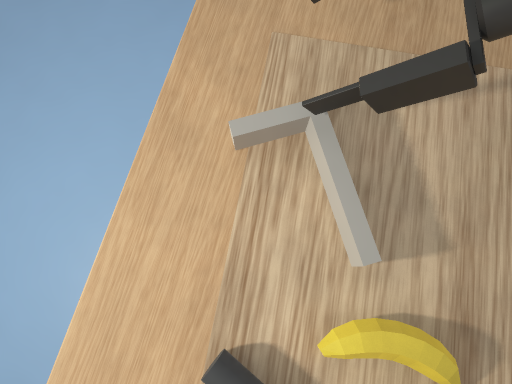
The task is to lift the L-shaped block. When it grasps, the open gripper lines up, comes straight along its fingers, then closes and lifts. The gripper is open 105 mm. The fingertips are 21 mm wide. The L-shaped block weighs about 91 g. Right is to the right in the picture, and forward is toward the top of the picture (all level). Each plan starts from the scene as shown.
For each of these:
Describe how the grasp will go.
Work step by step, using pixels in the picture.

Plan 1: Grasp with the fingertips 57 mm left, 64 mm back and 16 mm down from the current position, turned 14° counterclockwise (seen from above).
Open fingertips: (228, 73) and (254, 186)
Their height above the table: 29 mm
Way in: clear.
The fingers overlap it by 18 mm from their tips.
Width at the pads: 15 mm
Once gripped, the pads press on it head-on.
Weight: about 91 g
Center of mass: (314, 163)
The pads can hold that.
Answer: It's held firmly, and lifts cleanly.

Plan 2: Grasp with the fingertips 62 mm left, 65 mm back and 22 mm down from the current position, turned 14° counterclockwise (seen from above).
Open fingertips: (223, 79) and (248, 189)
Their height above the table: 23 mm
Way in: clear.
The fingers overlap it by 27 mm from their tips.
Width at the pads: 15 mm
Once gripped, the pads press on it head-on.
Weight: about 91 g
Center of mass: (314, 163)
The pads can hold that.
Answer: It's held firmly, and lifts cleanly.
